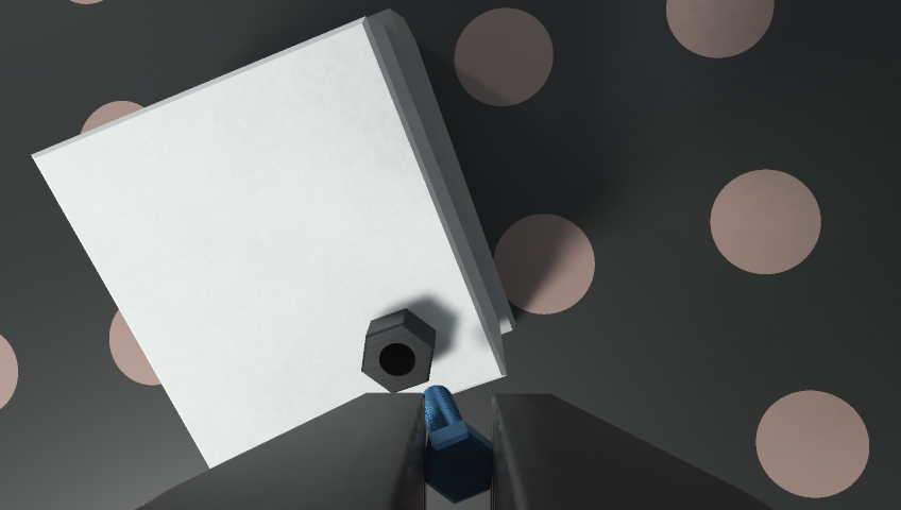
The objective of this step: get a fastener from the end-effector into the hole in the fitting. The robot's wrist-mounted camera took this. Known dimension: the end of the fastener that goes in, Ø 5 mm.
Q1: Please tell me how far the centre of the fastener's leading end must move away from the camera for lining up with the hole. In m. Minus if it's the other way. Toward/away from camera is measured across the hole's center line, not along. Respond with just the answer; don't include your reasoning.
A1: -0.0030

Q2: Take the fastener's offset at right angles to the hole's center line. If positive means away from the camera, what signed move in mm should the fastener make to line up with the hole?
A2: -3.0 mm

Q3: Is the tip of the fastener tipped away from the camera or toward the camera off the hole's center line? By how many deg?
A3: Away, 11.5°

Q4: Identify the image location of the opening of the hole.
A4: [397, 359]

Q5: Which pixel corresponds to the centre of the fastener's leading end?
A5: [436, 399]

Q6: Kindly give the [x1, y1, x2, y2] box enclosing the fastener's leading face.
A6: [421, 384, 452, 414]

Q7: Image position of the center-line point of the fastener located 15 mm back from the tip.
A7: [450, 437]

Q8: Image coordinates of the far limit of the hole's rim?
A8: [395, 376]

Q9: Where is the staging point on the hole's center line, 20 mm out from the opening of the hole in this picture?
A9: [383, 427]

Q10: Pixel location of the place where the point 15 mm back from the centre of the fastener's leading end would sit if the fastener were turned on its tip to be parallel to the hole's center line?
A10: [432, 456]

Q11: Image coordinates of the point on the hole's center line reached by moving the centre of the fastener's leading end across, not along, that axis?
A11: [393, 376]

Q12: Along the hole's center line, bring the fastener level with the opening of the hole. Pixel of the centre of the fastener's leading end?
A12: [437, 381]
